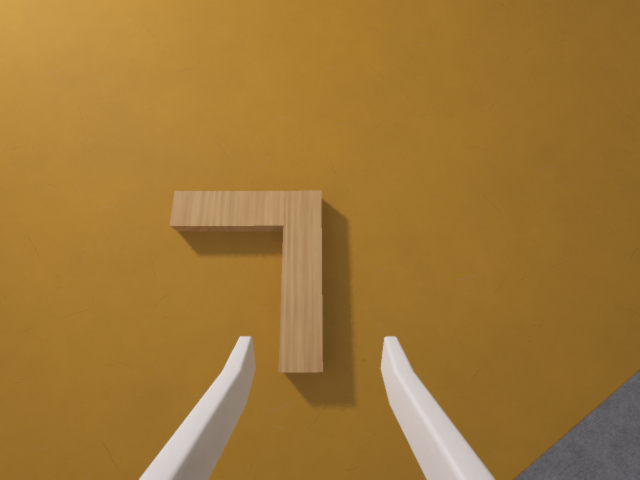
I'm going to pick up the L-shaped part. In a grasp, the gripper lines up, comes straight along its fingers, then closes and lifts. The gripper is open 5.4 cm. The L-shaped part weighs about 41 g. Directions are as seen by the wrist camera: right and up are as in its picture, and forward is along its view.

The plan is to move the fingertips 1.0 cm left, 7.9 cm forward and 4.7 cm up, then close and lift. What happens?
It's held firmly, and lifts cleanly.

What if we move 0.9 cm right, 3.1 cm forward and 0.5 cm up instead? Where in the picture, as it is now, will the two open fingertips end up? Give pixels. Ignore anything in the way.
(285, 321) and (387, 321)

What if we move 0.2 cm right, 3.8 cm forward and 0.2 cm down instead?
(273, 330) and (371, 331)

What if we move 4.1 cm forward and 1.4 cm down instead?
(270, 349) and (366, 349)

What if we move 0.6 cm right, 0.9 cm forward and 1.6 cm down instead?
(271, 380) and (390, 380)

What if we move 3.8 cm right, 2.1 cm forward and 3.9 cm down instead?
(341, 415) and (450, 416)
